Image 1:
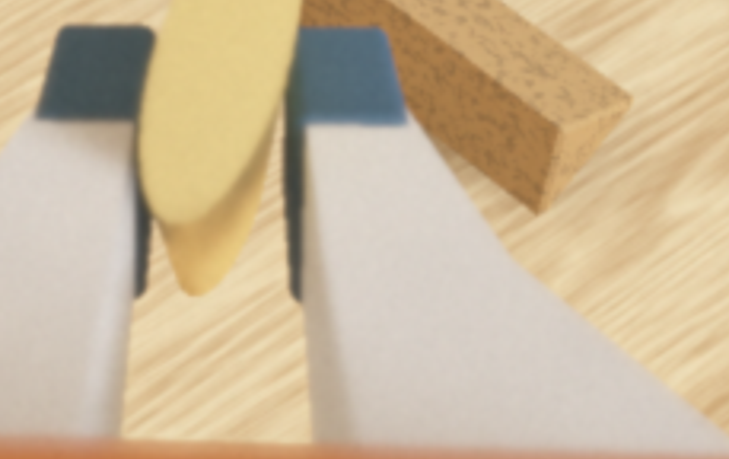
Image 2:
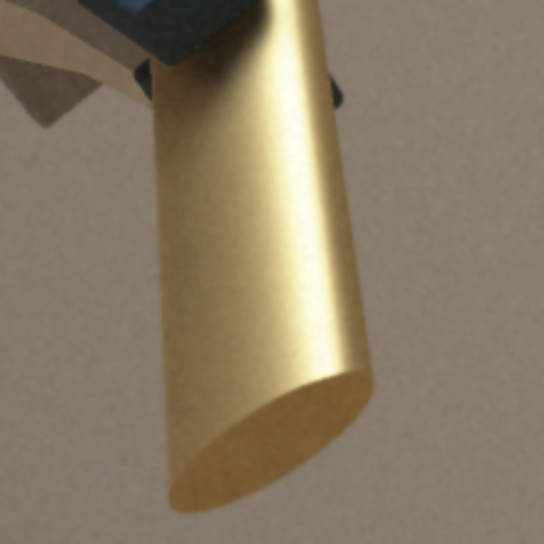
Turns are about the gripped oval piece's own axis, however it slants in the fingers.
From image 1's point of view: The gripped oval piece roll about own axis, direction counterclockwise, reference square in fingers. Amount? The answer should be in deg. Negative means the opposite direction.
-16

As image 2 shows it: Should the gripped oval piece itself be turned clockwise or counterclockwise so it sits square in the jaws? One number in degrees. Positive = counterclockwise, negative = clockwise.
-16

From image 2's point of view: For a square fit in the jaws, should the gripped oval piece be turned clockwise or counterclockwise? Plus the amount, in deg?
16° clockwise

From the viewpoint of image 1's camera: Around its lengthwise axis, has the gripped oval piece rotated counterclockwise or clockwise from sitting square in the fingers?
clockwise
